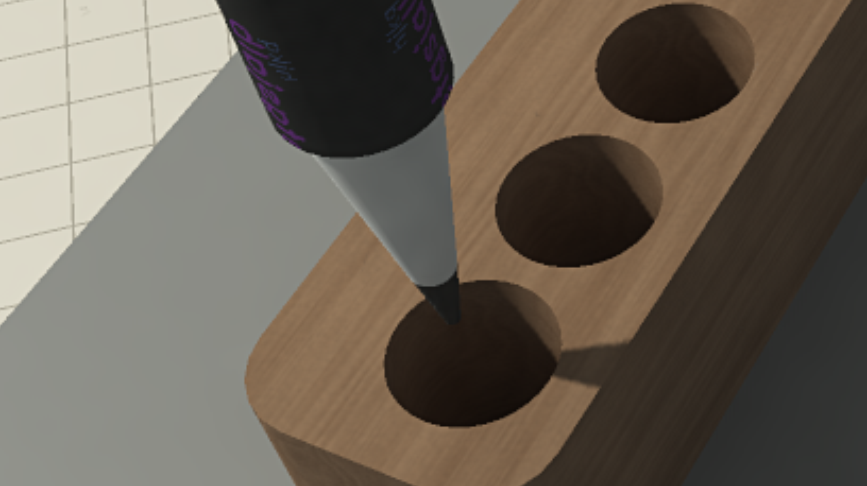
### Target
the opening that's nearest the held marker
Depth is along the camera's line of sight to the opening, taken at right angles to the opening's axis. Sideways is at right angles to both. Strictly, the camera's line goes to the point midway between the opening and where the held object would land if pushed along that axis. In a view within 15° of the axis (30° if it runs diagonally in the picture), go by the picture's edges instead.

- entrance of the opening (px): (473, 351)
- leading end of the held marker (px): (453, 318)
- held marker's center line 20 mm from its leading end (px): (411, 213)
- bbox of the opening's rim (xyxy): [384, 279, 561, 427]
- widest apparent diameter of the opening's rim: 182 px
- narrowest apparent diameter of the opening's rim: 141 px
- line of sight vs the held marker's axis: 37 degrees
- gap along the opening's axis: 8.6 mm
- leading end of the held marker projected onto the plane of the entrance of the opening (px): (469, 359)

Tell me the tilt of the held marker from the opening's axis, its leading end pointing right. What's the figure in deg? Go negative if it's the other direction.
0

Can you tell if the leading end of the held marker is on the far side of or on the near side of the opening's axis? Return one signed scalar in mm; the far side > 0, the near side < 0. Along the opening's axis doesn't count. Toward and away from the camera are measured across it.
-0.9

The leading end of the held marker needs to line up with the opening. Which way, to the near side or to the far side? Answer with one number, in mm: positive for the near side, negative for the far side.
-0.9
